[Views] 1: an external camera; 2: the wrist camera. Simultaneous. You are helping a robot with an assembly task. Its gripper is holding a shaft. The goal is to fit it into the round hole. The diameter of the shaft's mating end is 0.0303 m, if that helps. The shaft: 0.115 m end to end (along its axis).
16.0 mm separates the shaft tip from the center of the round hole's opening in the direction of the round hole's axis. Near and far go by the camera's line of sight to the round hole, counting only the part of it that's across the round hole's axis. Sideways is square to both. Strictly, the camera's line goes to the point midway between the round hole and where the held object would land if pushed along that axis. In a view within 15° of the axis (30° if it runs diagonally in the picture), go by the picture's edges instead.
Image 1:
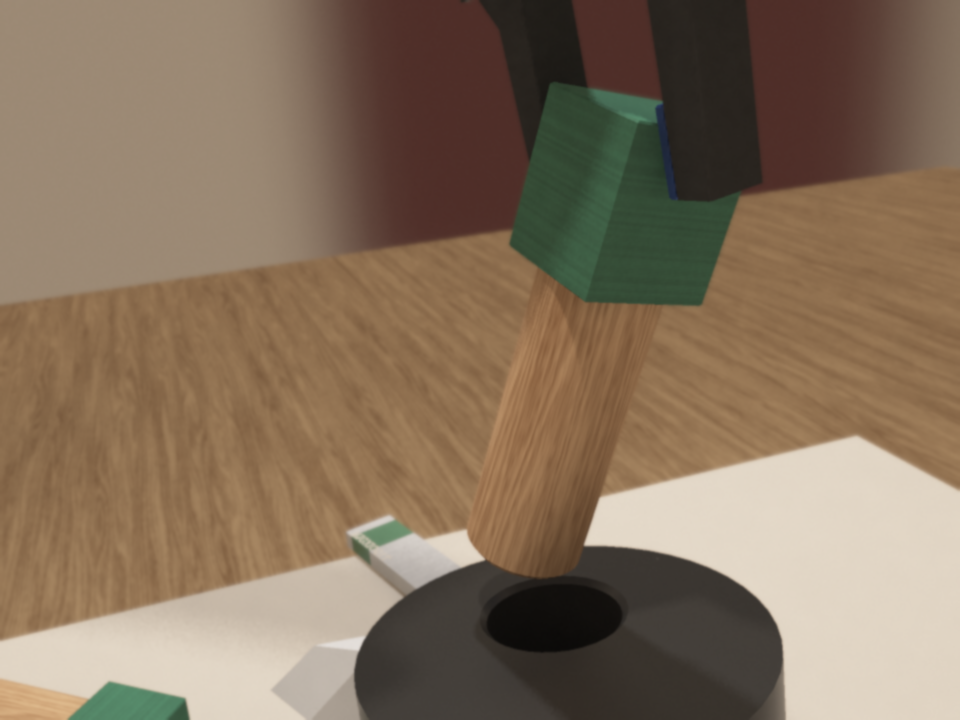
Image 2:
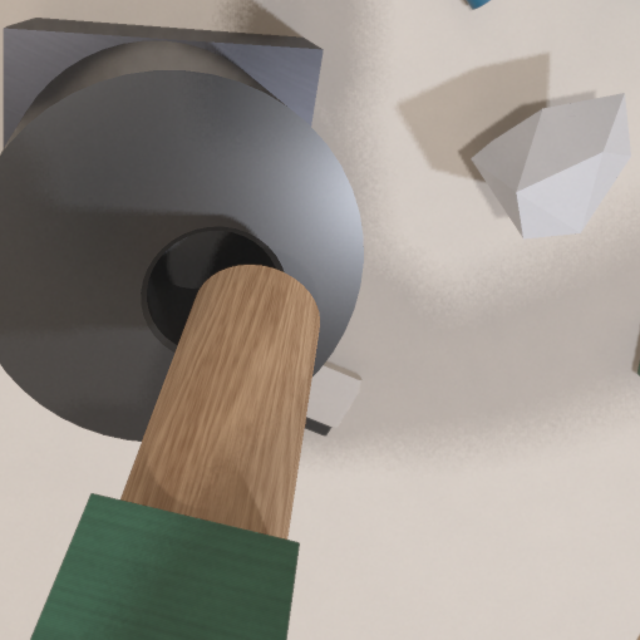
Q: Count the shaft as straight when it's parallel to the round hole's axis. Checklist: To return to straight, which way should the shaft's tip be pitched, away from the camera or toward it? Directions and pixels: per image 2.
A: The tip should be pitched 6° away from the camera.

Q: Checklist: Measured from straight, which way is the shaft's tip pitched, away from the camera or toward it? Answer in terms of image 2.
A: The tip is pitched 6° toward the camera.

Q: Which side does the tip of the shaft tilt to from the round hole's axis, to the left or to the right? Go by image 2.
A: Right

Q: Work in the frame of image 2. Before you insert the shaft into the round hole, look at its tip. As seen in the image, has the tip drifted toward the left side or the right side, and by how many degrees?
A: The right side, 21 degrees

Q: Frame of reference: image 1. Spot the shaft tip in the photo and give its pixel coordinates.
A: (521, 547)

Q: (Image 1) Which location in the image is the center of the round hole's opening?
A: (553, 611)

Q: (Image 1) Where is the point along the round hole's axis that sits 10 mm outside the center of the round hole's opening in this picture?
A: (549, 576)

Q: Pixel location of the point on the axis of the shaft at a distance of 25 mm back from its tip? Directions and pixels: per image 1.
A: (546, 465)

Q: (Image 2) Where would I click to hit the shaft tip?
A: (256, 313)

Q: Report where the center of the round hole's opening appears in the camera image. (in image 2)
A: (213, 296)

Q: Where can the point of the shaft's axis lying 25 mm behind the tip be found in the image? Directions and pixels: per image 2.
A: (239, 380)

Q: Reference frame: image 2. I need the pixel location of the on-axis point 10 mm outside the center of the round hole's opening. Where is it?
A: (218, 312)

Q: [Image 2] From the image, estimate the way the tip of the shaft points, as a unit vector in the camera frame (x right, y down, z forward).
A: [0.28, -0.57, 0.77]

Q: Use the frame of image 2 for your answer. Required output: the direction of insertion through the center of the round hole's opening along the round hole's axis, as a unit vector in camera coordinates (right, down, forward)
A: [-0.01, -0.40, 0.92]

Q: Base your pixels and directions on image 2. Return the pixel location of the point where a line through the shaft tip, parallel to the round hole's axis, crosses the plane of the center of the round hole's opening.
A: (246, 287)

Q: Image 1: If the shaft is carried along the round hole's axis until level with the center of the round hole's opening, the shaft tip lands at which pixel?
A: (527, 602)
